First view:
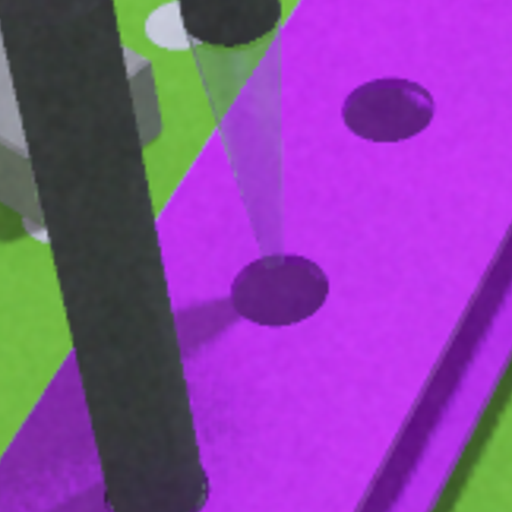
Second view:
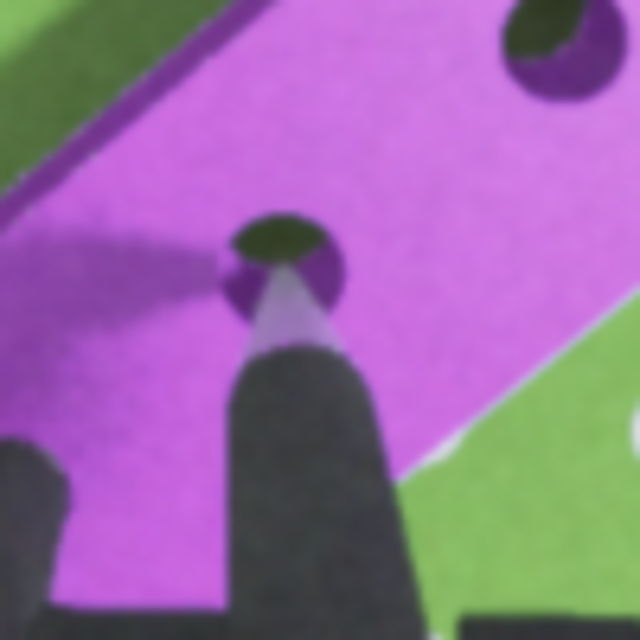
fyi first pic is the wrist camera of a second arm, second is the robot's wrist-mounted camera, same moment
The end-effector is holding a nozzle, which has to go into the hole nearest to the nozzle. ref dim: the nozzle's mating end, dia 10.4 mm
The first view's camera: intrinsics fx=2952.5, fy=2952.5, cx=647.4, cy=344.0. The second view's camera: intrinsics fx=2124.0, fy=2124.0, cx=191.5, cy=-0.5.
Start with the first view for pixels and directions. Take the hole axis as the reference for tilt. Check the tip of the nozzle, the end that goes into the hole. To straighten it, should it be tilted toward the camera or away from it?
Away from it
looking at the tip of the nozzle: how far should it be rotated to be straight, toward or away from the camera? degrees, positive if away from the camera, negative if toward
+2°
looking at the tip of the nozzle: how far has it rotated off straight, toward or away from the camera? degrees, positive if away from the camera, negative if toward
-2°
